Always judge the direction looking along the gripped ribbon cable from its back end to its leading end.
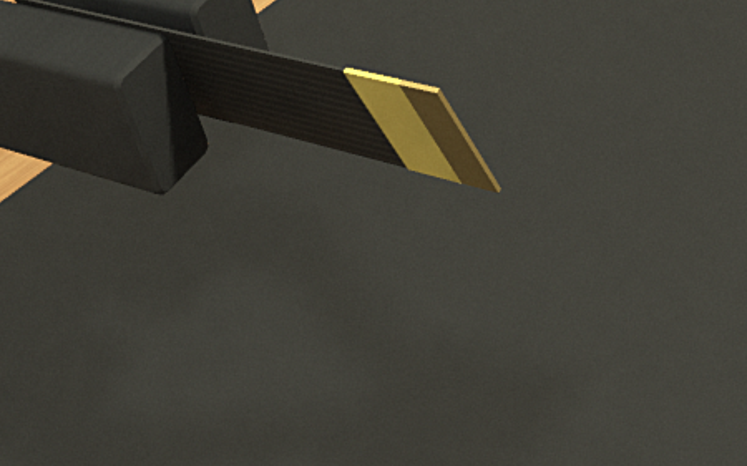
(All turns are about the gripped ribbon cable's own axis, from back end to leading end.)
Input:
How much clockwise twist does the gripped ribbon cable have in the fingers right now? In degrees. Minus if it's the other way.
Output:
16
